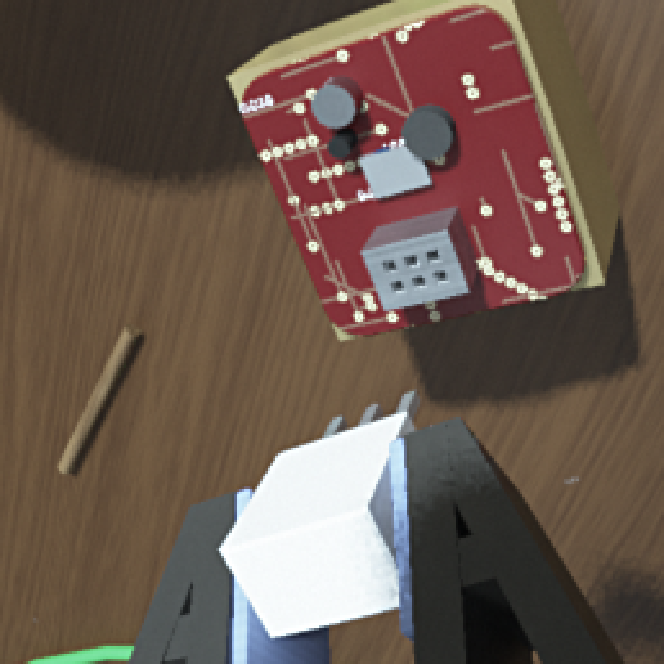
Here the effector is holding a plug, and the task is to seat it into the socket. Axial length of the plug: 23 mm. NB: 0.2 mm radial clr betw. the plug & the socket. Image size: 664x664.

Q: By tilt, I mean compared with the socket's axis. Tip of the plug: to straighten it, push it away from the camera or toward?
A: Toward
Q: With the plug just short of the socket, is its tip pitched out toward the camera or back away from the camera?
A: Back away from the camera
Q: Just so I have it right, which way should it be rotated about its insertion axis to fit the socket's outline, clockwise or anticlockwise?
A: Clockwise
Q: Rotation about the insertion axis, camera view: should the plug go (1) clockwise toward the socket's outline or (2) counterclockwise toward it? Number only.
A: 1
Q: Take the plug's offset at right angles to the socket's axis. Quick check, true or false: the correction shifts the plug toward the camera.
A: False
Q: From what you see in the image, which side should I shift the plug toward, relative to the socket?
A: The left
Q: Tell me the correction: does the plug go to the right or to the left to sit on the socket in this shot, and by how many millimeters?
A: To the left, 4.2 millimeters
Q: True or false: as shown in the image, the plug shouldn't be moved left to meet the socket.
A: False
